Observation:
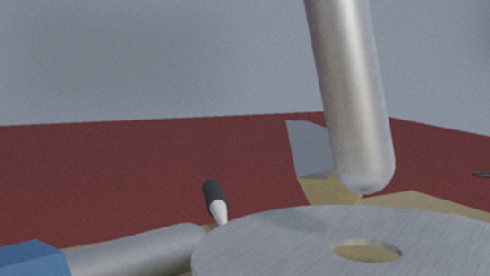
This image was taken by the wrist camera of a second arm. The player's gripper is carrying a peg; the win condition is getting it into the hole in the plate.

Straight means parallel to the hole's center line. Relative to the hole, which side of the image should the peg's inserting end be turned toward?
Left

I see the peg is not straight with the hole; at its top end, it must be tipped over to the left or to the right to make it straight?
It must be tipped to the right.

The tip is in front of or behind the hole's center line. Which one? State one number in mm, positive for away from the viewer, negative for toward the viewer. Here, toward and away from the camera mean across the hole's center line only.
+2.1
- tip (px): (369, 192)
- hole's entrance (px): (366, 250)
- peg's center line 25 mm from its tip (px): (358, 129)
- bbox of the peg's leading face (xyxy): [363, 190, 375, 194]
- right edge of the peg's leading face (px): (375, 191)
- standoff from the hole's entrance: 22.8 mm
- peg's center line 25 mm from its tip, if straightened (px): (375, 129)
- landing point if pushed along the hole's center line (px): (364, 248)
